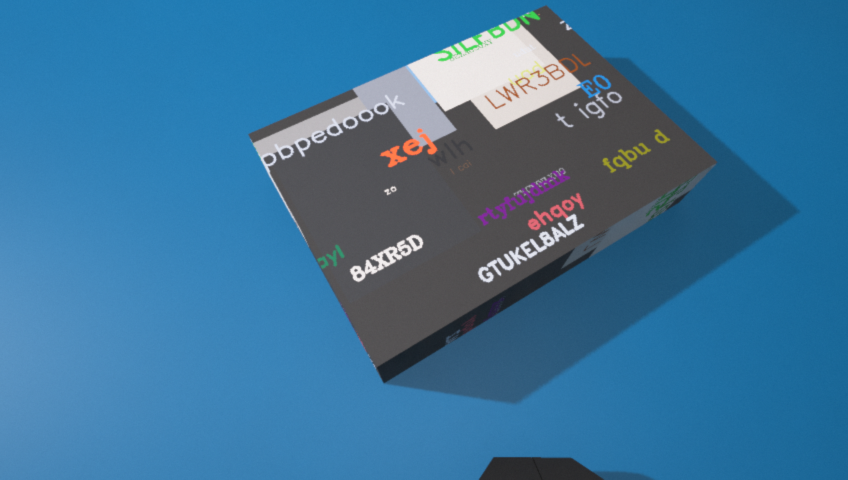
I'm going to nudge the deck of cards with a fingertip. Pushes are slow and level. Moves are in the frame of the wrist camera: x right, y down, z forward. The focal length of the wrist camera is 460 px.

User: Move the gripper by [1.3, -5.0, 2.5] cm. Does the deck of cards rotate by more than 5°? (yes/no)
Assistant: yes
